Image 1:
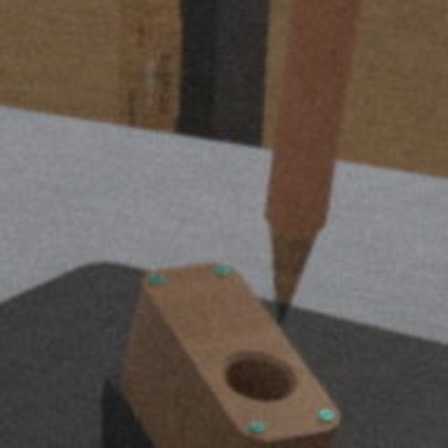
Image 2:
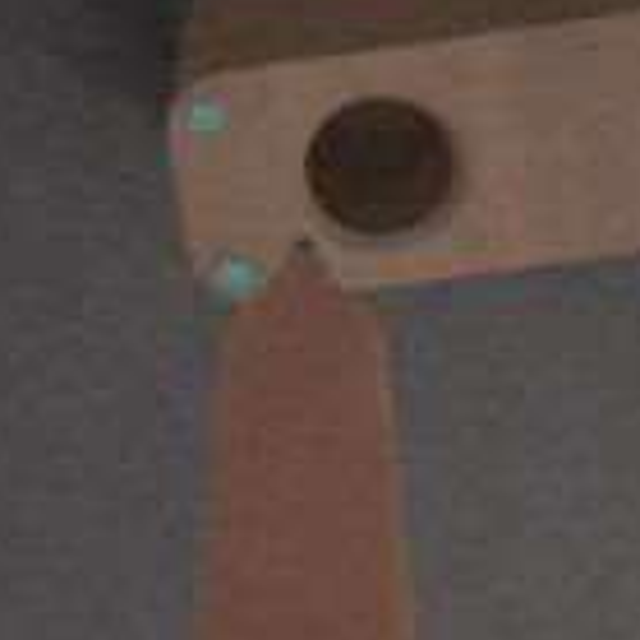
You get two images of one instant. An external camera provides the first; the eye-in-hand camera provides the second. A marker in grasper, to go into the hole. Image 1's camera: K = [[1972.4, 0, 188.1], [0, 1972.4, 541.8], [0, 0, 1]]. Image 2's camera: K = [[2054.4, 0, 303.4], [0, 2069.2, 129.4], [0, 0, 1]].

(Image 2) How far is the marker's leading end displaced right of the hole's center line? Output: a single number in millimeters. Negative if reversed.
-10.0
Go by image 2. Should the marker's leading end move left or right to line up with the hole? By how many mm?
Right, 10.0 mm
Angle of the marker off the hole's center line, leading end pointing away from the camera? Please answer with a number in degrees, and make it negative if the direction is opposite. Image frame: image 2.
+5.7
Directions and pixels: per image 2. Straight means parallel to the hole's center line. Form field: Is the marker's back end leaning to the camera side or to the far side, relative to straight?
The back end leans 5.7° to the camera side.
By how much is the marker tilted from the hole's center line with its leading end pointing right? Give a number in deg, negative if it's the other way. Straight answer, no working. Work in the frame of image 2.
-0.4
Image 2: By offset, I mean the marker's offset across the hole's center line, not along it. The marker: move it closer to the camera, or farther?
Farther
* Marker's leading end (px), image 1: (280, 322)
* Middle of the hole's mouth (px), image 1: (259, 376)
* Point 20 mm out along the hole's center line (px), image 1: (272, 323)
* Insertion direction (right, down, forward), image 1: [-0.18, 0.71, 0.68]
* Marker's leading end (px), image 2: (303, 242)
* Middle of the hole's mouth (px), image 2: (379, 172)
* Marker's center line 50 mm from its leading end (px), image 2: (303, 411)
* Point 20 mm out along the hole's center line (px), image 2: (384, 234)
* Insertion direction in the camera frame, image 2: [0.00, -0.37, 0.93]
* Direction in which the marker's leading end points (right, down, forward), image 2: [0.00, -0.28, 0.96]
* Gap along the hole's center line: 28.6 mm
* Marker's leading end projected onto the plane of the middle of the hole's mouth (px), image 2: (304, 151)
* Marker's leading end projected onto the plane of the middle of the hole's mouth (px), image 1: (259, 398)
